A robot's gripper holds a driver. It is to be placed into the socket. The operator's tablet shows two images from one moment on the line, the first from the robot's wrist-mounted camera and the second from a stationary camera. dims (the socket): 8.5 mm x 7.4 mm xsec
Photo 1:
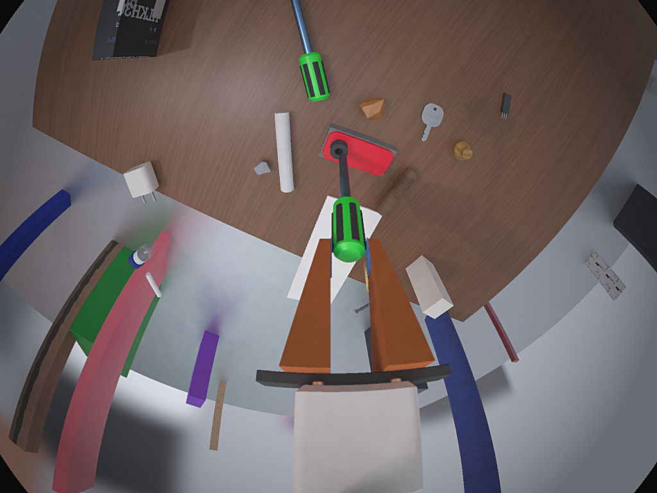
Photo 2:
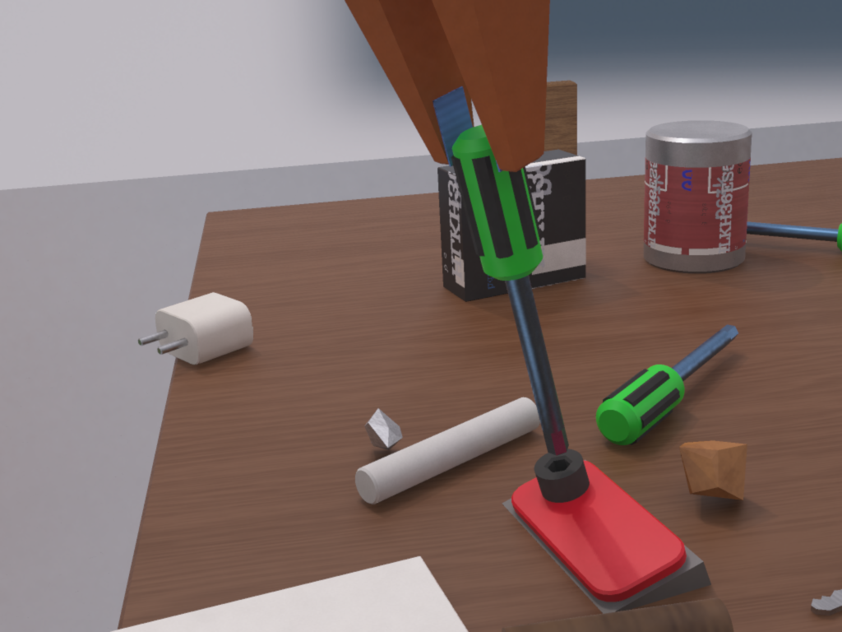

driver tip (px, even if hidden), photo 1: (342, 157)
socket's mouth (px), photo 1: (338, 152)
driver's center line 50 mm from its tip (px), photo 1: (345, 186)
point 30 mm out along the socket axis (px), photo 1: (338, 168)
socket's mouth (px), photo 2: (558, 463)
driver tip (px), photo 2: (558, 449)
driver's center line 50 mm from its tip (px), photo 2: (529, 329)
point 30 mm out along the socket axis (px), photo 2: (537, 396)
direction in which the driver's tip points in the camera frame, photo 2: [0.25, 0.87, 0.42]
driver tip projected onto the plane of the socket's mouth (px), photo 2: (564, 468)
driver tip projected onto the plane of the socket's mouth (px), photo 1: (342, 152)
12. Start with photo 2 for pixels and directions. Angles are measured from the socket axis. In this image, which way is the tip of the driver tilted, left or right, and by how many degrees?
Left, 3 degrees
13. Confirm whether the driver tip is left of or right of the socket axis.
right
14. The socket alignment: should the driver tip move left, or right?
left
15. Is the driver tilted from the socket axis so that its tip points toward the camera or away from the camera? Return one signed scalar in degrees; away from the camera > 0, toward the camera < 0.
0
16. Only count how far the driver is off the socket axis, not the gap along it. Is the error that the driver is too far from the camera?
No
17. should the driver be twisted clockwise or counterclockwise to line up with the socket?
clockwise
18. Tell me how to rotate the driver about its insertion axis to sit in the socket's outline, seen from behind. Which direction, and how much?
Clockwise, 19 degrees
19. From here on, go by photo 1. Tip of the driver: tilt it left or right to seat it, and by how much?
Right by 2°
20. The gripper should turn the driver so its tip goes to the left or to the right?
So the tip goes to the right.
